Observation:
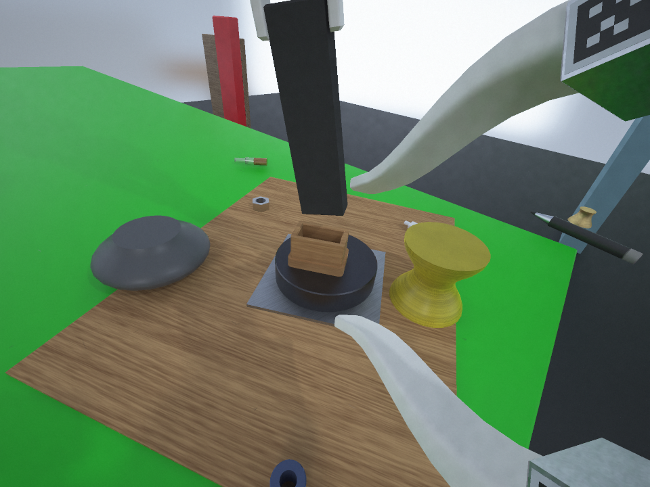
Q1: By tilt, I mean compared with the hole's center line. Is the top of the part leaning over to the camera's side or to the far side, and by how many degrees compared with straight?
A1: To the camera's side, 1.7 degrees.

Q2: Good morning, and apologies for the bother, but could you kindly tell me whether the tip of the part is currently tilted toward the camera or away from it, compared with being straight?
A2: Away

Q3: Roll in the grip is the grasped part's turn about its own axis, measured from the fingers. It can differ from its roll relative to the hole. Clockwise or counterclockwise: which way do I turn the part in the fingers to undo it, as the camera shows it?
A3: counterclockwise

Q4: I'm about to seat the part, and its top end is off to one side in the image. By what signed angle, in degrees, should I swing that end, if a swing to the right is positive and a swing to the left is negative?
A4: 10.6°

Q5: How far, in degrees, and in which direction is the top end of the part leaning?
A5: 10.6° to the left

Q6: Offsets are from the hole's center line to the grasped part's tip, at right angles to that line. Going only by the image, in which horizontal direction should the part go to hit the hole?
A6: Leftward

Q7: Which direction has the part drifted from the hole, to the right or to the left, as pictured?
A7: It has drifted to the right.
